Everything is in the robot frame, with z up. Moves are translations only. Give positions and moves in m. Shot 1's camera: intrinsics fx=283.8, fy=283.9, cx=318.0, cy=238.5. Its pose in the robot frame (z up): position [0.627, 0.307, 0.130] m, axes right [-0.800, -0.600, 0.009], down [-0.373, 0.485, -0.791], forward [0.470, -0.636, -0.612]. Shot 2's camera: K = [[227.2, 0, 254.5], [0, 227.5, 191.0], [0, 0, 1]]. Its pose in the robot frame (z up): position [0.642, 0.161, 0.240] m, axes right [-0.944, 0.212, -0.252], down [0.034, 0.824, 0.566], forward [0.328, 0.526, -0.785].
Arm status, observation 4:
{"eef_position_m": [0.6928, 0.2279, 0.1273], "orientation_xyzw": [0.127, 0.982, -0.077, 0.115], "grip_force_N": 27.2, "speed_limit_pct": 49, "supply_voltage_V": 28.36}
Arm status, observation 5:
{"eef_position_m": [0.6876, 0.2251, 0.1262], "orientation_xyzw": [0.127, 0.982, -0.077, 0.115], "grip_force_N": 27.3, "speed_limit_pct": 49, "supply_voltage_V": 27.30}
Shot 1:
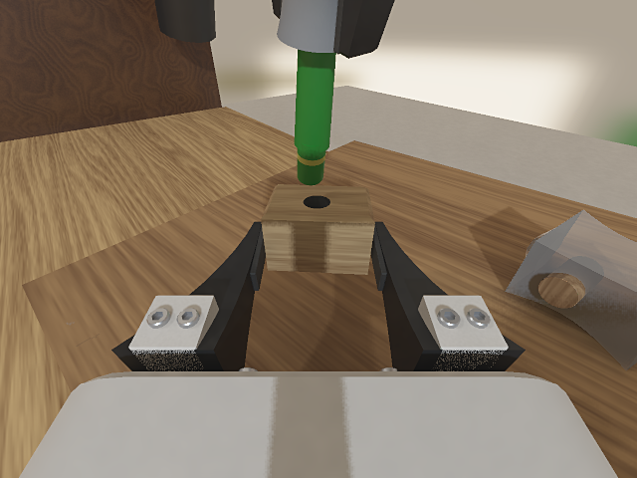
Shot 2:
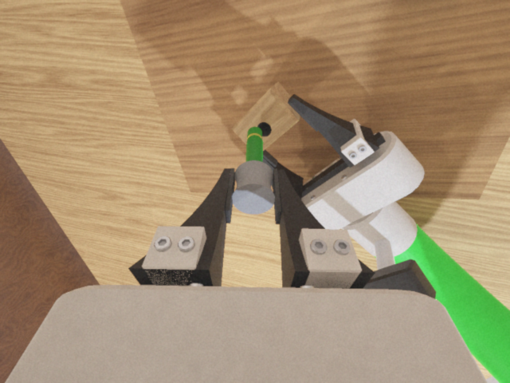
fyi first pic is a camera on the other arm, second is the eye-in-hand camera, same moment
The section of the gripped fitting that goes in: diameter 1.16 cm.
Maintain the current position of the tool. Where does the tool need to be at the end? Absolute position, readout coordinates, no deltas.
[0.6876, 0.2251, 0.1262]
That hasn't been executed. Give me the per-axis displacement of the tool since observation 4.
[-0.0052, -0.0028, -0.0011]
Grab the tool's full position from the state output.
[0.6876, 0.2251, 0.1262]
